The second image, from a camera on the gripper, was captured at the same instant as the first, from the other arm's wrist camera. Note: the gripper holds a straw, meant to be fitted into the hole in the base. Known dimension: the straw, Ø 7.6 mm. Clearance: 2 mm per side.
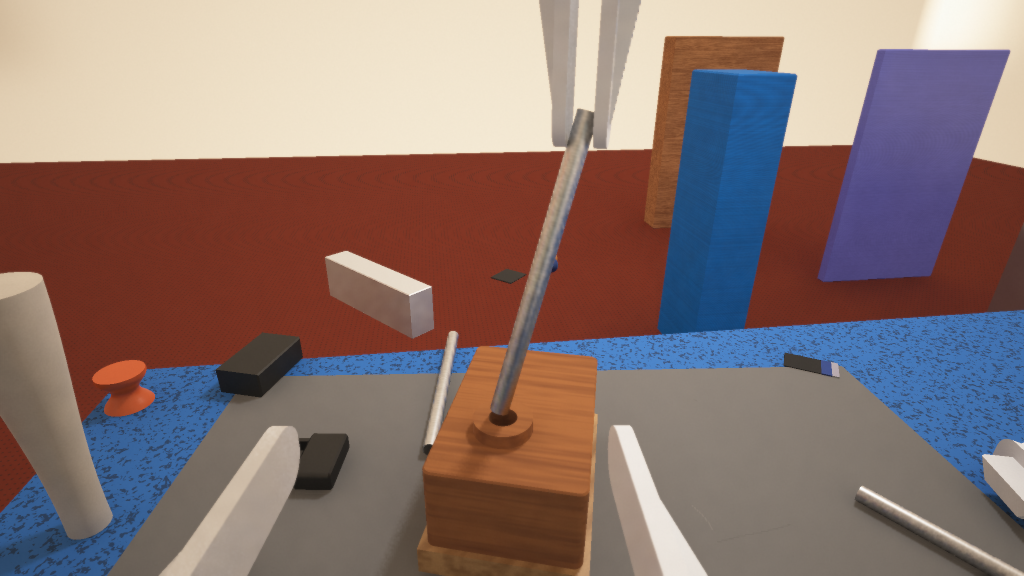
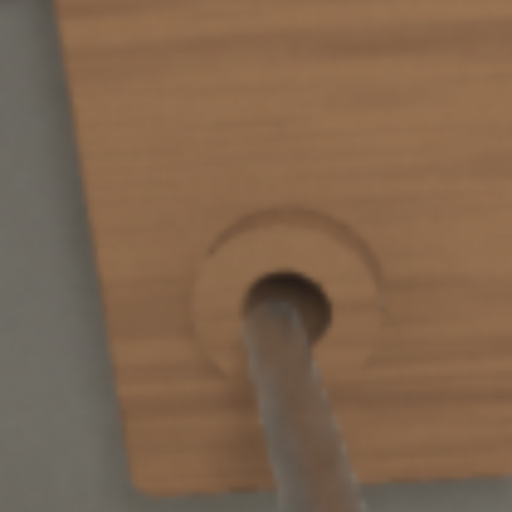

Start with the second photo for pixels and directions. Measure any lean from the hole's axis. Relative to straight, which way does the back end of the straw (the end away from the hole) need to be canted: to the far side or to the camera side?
Far side
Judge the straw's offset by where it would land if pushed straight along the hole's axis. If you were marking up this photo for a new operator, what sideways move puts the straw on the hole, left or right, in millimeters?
Right, 1.1 mm
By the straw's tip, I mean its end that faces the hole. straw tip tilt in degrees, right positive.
-8
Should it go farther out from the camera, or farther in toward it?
Farther in toward the camera, 1.1 mm.
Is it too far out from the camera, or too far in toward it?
Too far out from the camera, 1.1 mm.
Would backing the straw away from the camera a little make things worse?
Yes
